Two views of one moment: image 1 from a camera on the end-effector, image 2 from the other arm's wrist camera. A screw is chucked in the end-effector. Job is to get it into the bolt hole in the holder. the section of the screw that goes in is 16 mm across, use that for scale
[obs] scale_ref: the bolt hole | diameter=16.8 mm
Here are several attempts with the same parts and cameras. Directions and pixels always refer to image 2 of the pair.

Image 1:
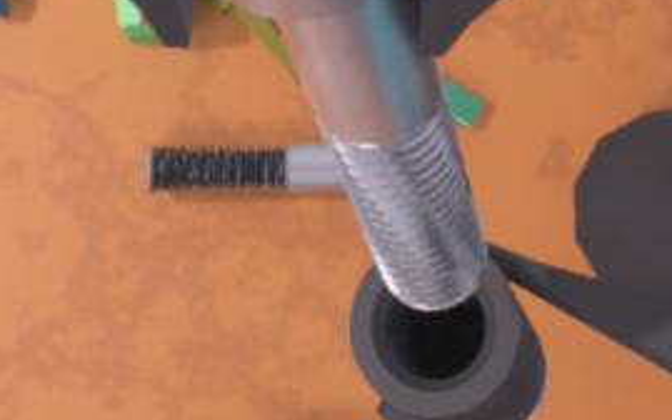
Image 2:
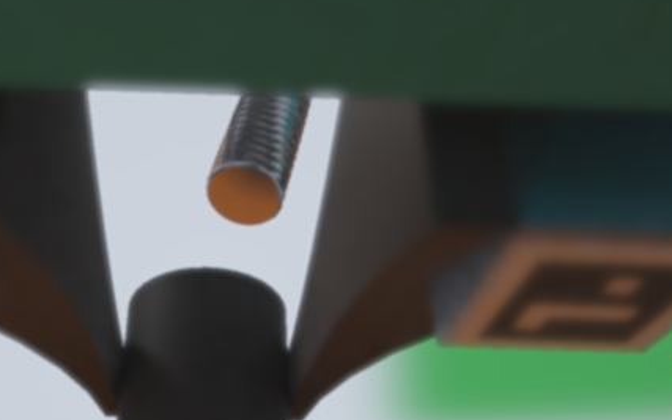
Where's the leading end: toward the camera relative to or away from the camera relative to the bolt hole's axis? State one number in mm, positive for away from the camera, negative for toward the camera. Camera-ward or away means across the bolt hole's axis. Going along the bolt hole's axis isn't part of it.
-1.5

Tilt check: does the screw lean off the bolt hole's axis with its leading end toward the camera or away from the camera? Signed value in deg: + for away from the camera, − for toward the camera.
-7

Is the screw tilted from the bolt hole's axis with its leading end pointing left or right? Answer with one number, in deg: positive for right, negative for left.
-13

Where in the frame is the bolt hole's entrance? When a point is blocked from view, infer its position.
[207, 315]

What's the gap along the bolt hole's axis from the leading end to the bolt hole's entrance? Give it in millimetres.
26.8 mm

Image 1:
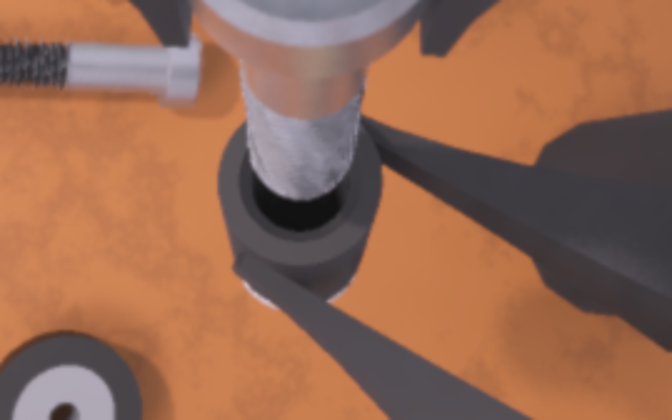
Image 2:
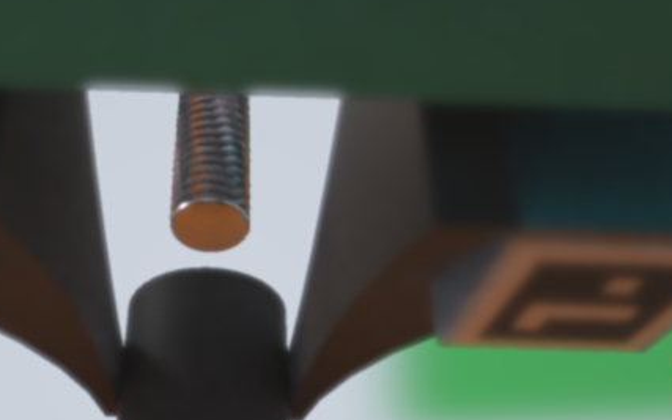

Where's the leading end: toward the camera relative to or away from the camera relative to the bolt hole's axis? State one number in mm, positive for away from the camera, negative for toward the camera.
0.0

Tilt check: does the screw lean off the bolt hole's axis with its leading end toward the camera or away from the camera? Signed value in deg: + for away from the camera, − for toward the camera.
0

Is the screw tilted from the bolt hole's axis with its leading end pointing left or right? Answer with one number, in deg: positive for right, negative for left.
0

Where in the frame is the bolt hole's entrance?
[207, 315]

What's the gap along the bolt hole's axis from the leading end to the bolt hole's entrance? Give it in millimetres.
19.8 mm

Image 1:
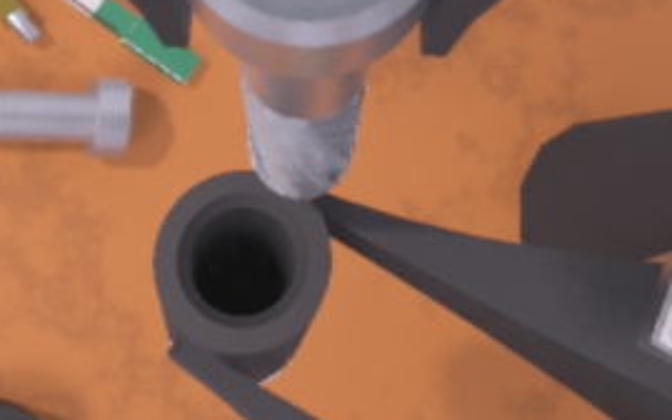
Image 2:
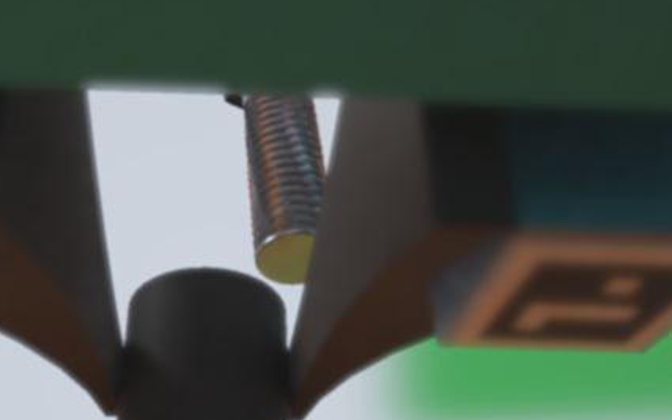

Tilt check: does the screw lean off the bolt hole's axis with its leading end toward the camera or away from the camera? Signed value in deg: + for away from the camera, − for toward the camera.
-2

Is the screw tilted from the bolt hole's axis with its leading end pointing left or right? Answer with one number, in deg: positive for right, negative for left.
3

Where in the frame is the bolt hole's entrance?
[207, 315]

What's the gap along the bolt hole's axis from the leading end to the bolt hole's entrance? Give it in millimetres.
12.2 mm

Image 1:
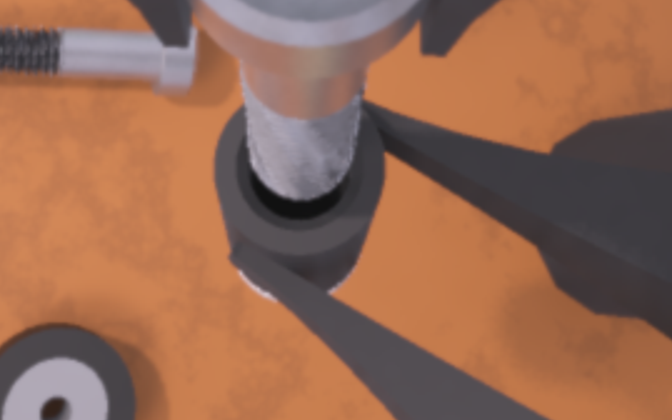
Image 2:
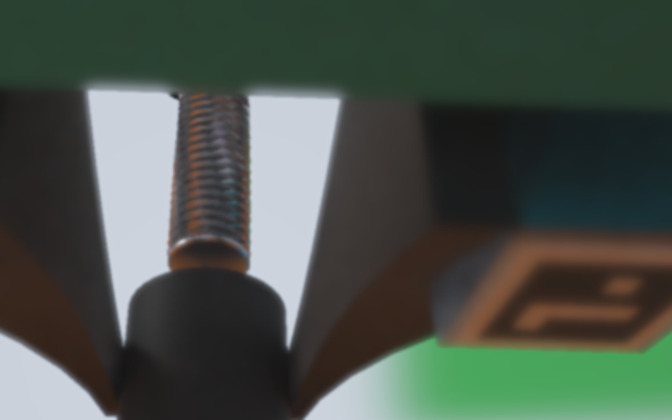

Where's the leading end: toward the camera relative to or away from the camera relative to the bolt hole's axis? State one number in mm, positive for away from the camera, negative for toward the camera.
-0.1

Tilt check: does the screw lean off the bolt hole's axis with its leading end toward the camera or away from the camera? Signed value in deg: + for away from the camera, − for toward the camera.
0

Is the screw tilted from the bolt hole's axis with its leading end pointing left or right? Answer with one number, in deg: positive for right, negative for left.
0

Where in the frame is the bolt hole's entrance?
[207, 315]

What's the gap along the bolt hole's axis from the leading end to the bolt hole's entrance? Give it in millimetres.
10.9 mm

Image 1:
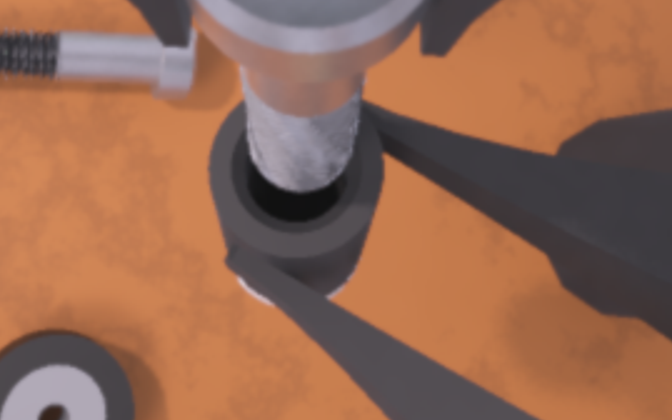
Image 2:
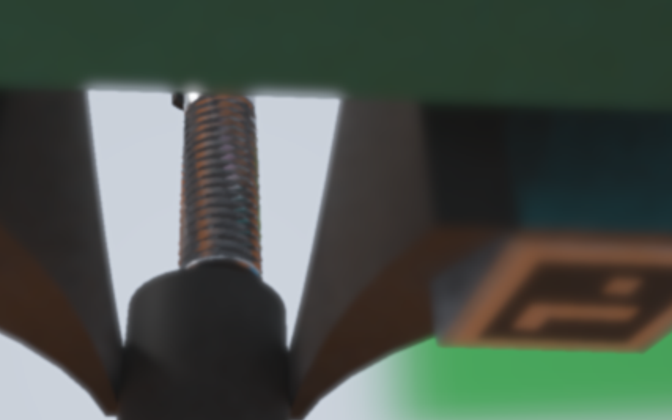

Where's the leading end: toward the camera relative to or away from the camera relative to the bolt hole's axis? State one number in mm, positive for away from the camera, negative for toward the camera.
0.5

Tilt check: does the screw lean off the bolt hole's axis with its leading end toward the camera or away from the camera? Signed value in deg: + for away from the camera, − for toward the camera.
1

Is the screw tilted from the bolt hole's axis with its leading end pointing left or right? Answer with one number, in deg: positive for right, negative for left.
1

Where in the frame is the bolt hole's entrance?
[207, 315]

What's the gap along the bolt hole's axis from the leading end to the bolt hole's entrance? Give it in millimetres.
6.9 mm
